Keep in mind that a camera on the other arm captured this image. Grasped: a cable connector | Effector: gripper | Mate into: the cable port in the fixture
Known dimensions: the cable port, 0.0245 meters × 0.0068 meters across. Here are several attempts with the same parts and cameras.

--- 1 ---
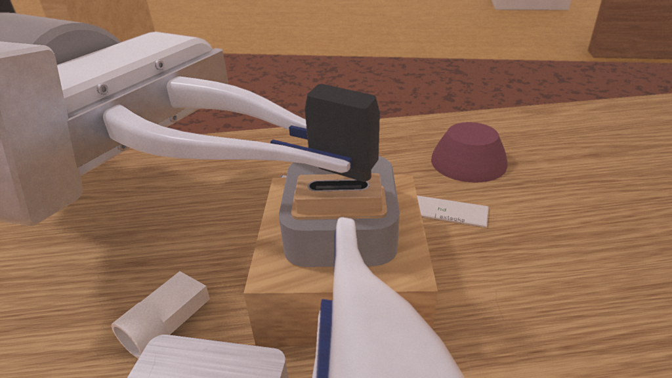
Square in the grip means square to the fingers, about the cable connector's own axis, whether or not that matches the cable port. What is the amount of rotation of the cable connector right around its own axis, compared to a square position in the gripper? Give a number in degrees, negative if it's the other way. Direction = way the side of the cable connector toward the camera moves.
0
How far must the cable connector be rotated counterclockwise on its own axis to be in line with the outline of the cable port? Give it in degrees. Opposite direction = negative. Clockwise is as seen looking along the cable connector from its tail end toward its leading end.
27
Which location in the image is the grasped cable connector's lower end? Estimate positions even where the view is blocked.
(344, 171)
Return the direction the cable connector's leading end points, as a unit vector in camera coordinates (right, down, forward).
[0.04, 0.75, 0.66]
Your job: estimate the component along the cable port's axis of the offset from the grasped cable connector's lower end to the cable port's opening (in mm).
7.4 mm

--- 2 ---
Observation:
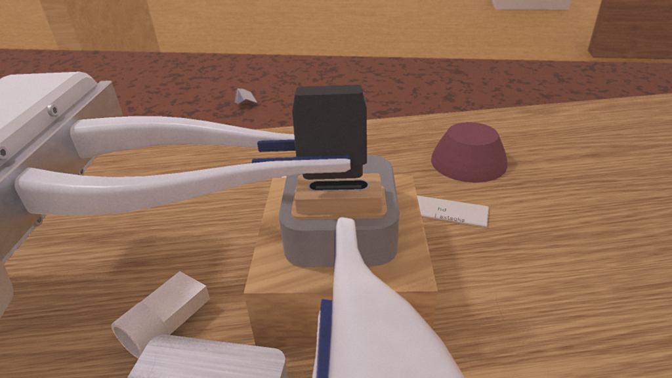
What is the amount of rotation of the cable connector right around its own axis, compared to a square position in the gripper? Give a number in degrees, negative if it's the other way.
0
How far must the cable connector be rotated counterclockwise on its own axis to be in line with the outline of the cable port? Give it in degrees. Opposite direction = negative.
-1
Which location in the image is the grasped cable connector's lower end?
(332, 175)
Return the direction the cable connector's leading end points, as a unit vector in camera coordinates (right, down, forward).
[0.04, 0.87, 0.50]
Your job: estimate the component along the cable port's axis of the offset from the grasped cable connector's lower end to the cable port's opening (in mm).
9.3 mm

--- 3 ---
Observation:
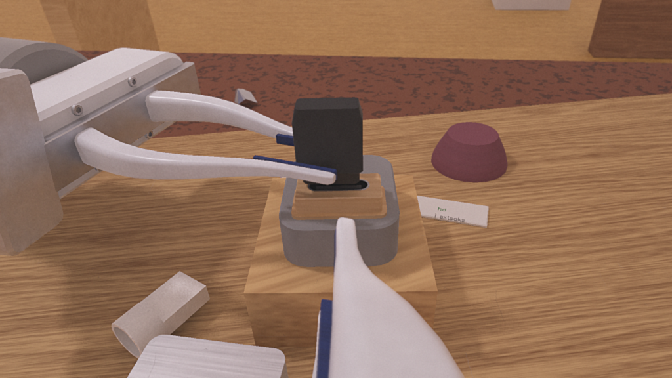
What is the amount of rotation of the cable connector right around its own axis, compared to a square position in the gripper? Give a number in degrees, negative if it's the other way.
19
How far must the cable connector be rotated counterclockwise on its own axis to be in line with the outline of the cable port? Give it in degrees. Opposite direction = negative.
1
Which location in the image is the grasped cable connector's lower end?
(331, 180)
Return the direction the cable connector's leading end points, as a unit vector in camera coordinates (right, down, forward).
[0.04, 0.82, 0.57]
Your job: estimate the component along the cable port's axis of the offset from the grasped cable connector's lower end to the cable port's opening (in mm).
2.2 mm

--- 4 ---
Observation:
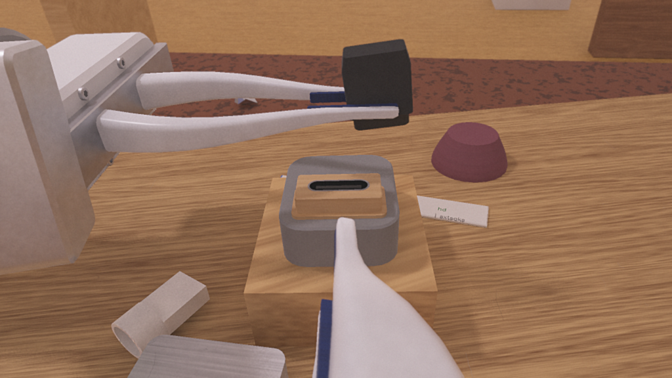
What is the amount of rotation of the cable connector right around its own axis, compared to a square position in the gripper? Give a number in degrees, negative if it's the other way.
0
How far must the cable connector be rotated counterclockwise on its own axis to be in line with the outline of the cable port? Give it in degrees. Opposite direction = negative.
0
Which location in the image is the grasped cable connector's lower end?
(381, 124)
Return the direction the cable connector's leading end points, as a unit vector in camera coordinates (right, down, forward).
[0.15, 0.74, 0.65]
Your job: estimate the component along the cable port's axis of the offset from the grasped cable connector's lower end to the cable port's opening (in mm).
17.7 mm

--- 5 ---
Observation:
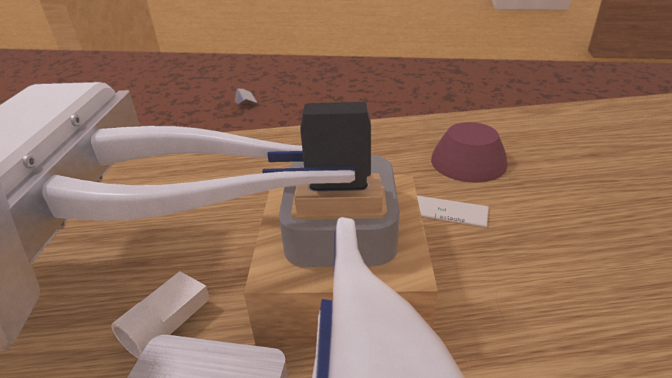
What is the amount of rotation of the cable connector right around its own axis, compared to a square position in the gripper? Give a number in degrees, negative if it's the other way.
0
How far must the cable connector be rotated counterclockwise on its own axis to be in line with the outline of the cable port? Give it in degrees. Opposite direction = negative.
0
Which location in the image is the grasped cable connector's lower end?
(338, 184)
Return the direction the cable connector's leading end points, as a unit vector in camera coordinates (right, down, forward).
[0.04, 0.82, 0.57]
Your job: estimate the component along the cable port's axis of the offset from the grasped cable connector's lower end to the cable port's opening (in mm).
0.4 mm
